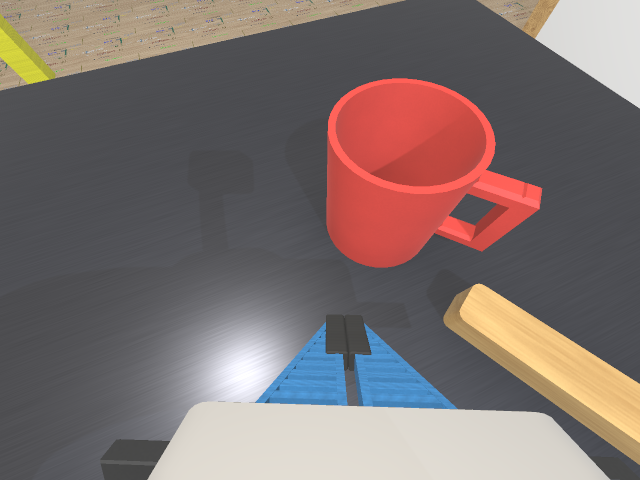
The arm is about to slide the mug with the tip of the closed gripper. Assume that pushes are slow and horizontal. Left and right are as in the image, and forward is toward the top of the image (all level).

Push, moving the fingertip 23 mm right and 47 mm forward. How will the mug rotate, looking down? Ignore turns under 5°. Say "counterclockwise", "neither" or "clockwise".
neither

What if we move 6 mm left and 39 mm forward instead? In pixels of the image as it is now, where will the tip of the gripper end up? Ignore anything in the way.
(331, 254)

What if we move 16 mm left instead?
(313, 323)

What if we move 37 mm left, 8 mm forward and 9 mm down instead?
(277, 309)
